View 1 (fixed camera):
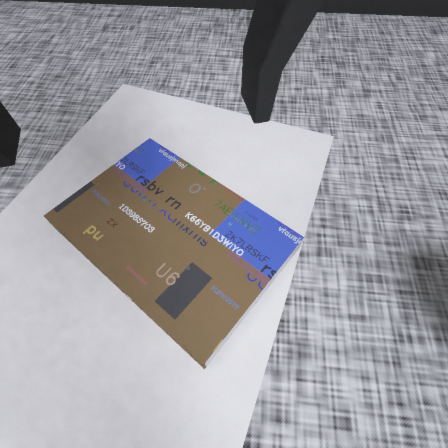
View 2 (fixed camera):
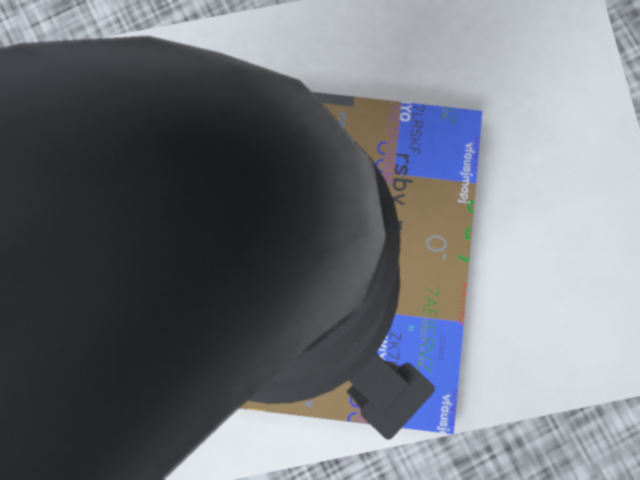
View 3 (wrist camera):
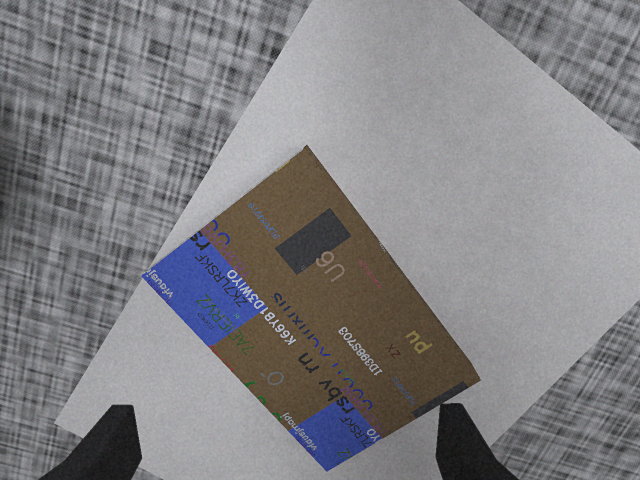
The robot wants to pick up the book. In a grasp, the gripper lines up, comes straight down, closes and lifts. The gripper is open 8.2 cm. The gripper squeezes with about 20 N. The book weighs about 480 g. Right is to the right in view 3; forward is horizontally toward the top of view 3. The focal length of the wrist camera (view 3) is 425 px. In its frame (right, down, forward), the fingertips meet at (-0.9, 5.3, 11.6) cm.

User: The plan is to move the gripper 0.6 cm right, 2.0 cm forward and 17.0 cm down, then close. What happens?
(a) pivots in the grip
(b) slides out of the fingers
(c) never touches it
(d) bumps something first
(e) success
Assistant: d

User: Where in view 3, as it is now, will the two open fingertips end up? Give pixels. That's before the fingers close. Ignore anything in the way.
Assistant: (253, 213) and (381, 212)
